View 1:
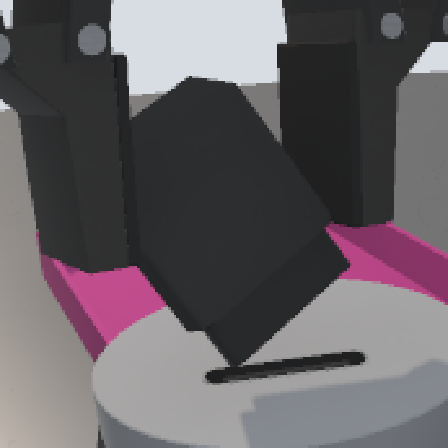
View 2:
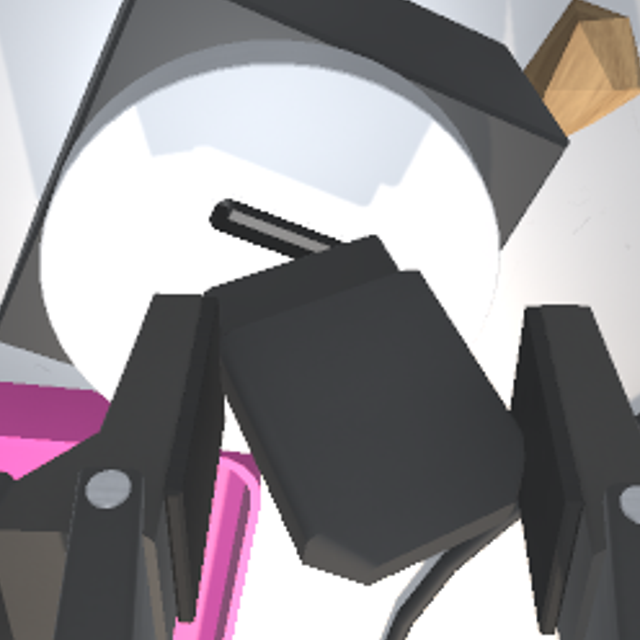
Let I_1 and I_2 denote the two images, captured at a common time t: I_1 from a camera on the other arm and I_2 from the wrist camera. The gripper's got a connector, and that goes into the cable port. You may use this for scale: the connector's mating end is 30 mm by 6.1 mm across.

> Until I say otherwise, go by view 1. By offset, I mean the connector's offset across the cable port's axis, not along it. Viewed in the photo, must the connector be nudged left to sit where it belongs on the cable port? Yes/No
Yes
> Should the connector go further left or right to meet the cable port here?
left
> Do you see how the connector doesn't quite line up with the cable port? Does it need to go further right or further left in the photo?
It needs to go further left.
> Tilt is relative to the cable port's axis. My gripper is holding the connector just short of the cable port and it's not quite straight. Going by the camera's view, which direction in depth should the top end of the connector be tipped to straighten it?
Toward the camera
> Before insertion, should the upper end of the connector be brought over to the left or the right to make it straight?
right
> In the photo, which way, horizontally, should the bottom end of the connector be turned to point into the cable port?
Left
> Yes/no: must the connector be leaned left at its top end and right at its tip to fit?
no
